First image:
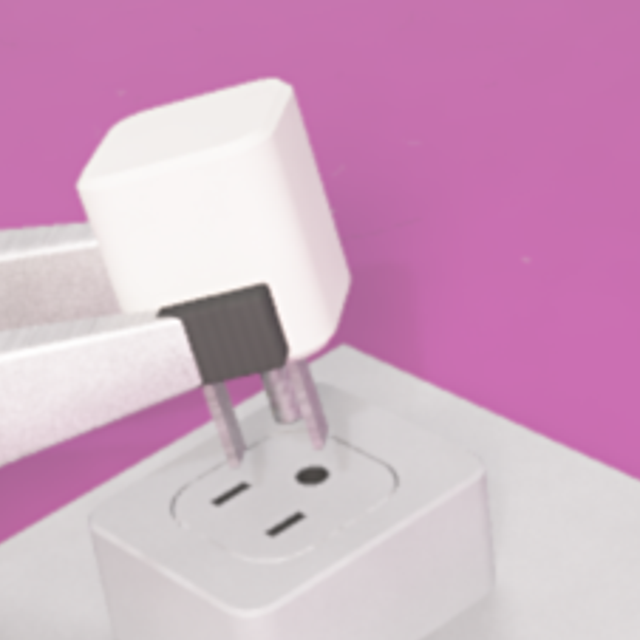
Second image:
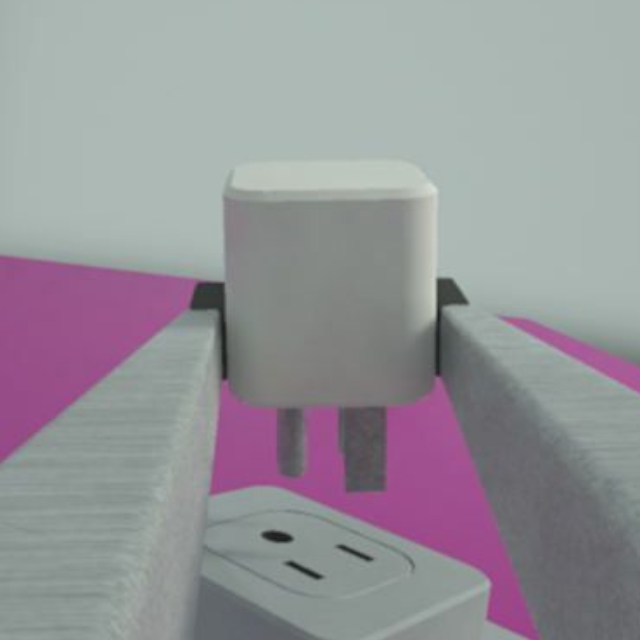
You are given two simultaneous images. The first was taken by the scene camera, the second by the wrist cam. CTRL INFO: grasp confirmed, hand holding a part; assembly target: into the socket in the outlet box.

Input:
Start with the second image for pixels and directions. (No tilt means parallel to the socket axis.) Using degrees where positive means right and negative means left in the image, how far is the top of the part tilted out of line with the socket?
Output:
-7°
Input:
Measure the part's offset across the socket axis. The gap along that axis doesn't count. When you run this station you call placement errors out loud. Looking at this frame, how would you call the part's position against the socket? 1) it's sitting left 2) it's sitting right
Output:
2
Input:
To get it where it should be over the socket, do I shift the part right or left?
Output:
left
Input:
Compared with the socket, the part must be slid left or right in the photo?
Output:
Left
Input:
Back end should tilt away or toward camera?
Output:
away
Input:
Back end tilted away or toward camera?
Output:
toward
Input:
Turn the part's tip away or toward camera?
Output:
toward
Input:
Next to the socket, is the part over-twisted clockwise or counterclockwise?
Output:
counterclockwise
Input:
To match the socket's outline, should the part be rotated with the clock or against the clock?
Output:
with
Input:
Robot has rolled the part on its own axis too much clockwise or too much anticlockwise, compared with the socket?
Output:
anticlockwise
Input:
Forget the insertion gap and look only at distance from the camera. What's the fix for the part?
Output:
Move it toward the camera.
